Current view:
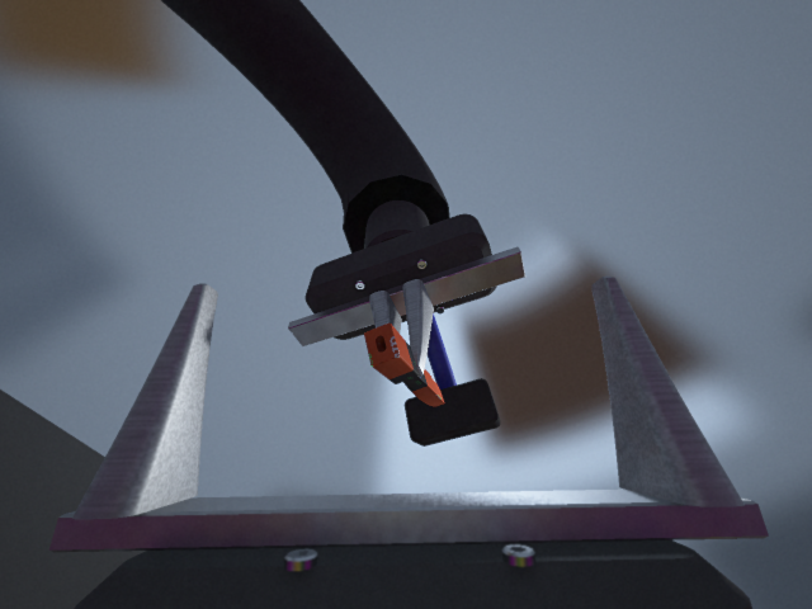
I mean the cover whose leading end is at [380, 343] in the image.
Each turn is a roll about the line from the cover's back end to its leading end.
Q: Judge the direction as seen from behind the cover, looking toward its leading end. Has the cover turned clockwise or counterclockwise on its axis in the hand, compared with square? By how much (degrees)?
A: clockwise, 5.6 deg
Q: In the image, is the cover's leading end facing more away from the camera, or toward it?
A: toward
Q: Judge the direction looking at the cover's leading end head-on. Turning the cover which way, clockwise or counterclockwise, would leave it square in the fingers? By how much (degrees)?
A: clockwise, 5.6 deg
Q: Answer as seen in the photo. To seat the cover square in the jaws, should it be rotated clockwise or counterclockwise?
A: clockwise
